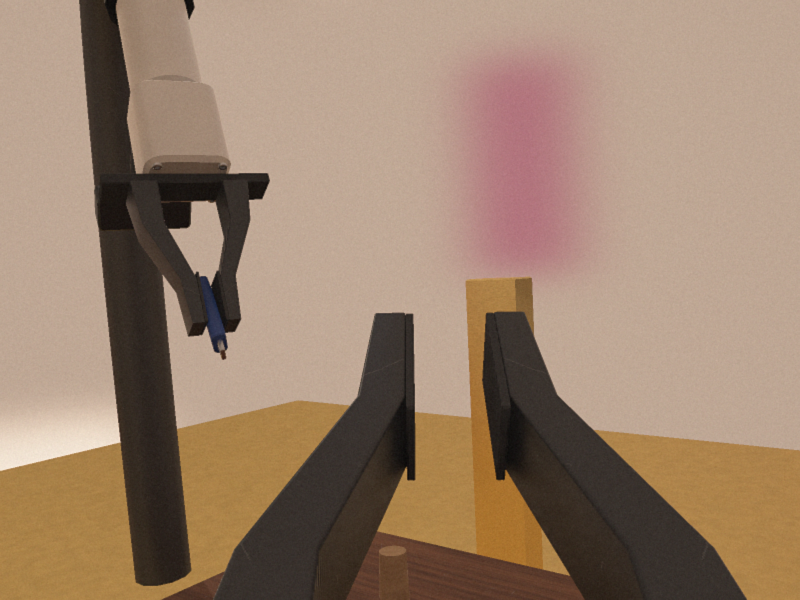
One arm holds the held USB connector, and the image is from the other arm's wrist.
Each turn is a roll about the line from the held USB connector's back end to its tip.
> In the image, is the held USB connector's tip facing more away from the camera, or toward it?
toward
